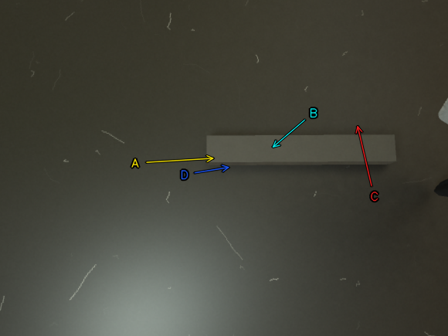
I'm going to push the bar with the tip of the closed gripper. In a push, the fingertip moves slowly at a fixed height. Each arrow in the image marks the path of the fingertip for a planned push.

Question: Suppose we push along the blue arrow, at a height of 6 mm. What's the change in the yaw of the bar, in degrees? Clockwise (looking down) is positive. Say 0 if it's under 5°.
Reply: 0
